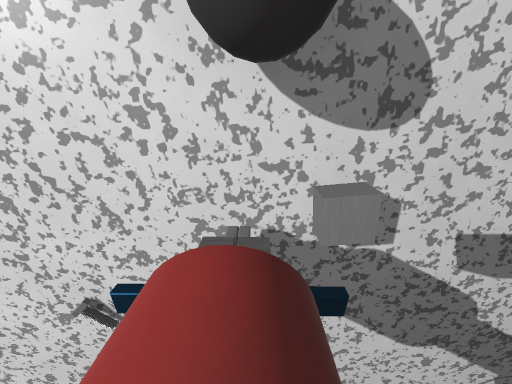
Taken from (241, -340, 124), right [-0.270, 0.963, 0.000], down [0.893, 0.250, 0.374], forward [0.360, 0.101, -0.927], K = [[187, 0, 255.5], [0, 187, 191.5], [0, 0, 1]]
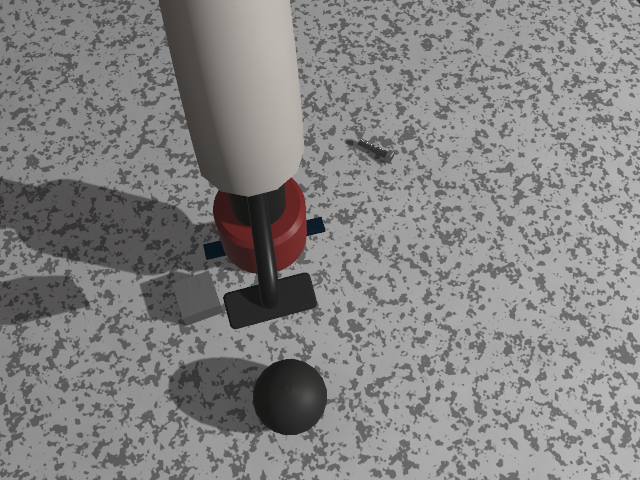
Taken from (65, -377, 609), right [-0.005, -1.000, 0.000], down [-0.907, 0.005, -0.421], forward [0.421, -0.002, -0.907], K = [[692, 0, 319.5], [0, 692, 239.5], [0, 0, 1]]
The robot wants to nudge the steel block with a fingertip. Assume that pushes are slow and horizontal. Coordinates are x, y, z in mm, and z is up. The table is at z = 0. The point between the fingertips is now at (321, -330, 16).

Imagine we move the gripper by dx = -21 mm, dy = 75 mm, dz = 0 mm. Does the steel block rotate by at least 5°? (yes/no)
yes

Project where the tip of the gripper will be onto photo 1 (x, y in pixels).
(351, 239)

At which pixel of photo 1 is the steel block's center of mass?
(343, 213)

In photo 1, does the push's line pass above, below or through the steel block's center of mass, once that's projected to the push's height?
Below it

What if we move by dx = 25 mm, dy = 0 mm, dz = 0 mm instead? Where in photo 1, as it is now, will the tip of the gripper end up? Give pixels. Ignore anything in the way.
(231, 267)

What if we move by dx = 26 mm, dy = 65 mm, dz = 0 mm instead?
(312, 285)

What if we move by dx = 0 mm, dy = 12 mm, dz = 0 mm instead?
(256, 243)

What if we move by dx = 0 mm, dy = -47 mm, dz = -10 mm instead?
(177, 216)
